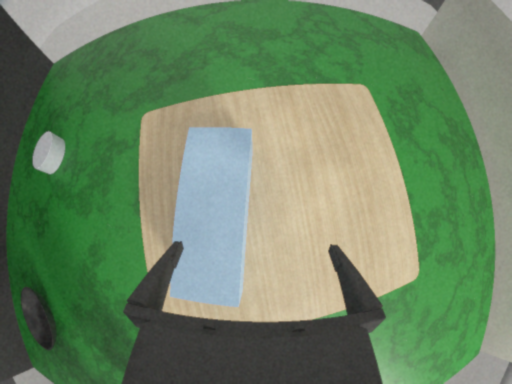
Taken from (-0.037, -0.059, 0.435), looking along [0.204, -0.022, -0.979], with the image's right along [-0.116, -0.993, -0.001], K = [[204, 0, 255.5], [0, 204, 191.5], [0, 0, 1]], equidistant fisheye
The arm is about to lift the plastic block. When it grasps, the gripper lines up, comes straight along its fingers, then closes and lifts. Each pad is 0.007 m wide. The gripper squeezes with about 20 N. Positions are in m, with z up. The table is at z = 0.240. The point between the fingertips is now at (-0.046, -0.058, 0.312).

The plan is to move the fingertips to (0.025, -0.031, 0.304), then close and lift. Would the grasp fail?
Yes

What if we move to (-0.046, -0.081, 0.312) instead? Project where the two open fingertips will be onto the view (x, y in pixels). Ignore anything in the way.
(217, 242) and (359, 241)

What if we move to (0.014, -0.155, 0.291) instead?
(311, 151) and (401, 159)

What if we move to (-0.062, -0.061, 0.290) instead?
(199, 264) and (324, 266)

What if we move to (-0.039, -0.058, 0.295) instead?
(190, 233) and (319, 236)

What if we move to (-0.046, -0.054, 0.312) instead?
(177, 245) and (322, 248)

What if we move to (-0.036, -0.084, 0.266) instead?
(231, 228) and (336, 228)

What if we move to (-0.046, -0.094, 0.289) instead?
(242, 239) and (359, 237)
